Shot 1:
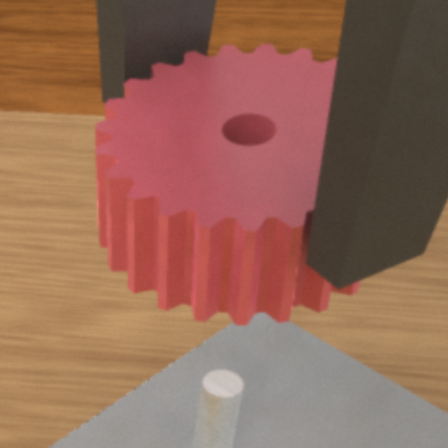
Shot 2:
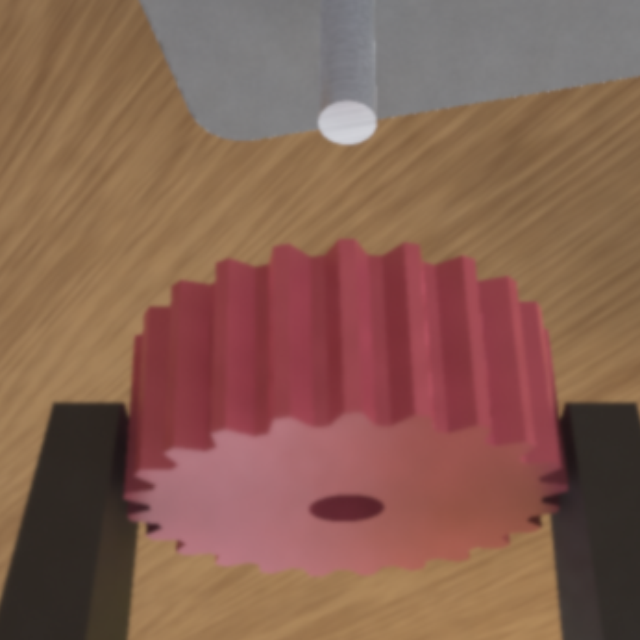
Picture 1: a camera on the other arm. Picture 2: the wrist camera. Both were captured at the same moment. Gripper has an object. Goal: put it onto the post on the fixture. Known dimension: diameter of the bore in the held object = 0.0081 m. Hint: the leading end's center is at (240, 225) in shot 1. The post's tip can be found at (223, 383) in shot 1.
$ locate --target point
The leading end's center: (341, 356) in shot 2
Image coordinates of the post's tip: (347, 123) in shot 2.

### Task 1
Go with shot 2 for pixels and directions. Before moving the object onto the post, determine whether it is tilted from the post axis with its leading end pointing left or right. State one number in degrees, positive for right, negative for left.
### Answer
-1.7
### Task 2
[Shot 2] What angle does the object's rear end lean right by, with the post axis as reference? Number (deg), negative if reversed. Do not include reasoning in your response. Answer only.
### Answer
+1.7
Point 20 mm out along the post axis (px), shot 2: (347, 241)
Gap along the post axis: 35.7 mm
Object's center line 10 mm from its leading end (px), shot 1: (244, 175)
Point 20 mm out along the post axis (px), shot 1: (237, 299)
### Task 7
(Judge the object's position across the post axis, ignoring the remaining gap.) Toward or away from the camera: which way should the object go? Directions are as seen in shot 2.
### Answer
Toward the camera
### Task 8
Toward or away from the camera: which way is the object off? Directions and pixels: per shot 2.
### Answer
Away from the camera
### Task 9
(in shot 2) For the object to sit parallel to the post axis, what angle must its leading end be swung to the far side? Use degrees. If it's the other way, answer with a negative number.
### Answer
+6.0
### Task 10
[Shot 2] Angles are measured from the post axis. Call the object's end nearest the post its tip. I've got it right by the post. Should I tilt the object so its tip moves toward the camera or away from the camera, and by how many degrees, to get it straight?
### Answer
Tip away from the camera, 6.0°
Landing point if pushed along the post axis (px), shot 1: (214, 383)
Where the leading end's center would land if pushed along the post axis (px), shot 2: (342, 131)
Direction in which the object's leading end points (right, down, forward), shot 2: [-0.03, -0.89, 0.45]
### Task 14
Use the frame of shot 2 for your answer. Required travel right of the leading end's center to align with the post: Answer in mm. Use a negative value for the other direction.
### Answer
+0.7
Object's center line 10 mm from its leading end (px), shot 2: (344, 436)
